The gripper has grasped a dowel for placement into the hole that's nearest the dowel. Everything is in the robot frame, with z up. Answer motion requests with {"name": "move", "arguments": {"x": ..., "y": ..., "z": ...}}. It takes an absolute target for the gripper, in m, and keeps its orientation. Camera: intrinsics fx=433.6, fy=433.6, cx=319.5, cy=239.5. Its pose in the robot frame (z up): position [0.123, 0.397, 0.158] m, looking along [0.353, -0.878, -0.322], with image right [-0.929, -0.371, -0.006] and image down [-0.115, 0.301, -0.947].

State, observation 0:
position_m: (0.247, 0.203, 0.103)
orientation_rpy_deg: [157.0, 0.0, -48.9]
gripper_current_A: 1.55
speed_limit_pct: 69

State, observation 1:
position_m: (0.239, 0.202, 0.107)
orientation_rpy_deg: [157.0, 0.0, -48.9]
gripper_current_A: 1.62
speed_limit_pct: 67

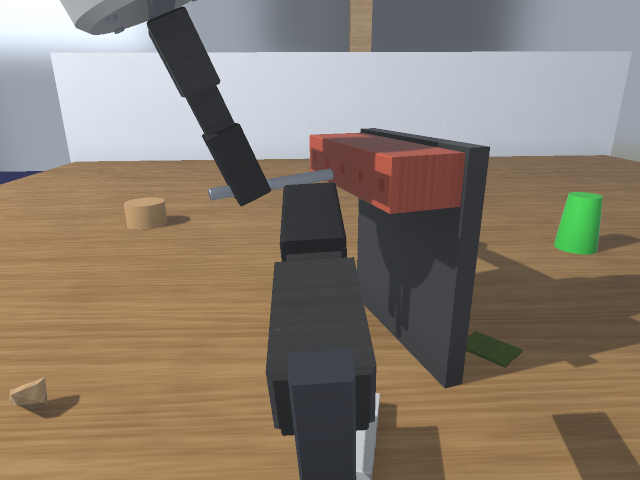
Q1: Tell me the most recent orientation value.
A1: [157.0, 0.0, -48.9]
